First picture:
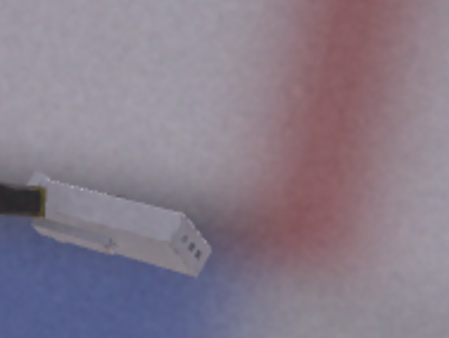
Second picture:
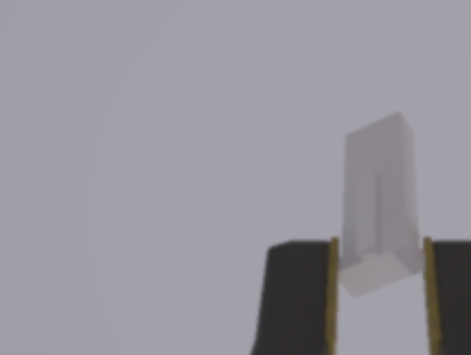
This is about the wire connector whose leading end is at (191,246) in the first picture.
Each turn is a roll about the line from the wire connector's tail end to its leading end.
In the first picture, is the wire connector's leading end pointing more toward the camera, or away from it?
Toward
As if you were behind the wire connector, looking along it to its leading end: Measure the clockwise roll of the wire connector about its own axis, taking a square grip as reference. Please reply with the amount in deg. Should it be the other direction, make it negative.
-29
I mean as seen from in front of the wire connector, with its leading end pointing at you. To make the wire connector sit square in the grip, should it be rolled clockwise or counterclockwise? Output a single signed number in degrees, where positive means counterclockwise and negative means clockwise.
+29
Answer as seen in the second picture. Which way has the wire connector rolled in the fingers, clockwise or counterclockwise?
Counterclockwise
